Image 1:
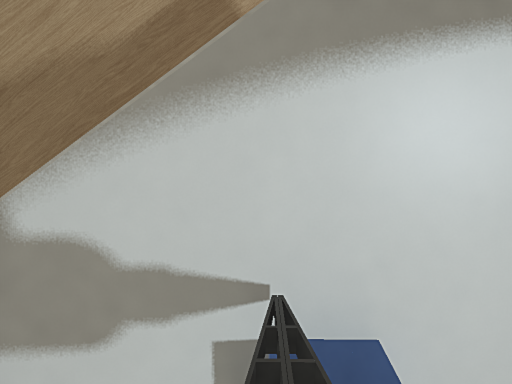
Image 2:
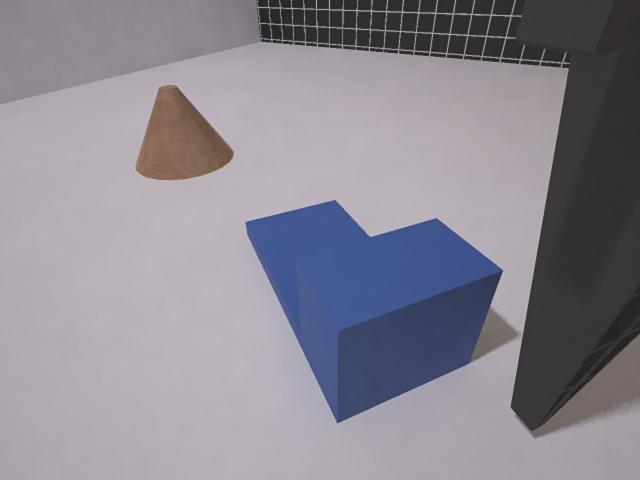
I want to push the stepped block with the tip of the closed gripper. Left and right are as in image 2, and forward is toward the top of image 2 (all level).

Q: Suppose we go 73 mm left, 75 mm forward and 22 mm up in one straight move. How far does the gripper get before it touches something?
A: About 24 mm
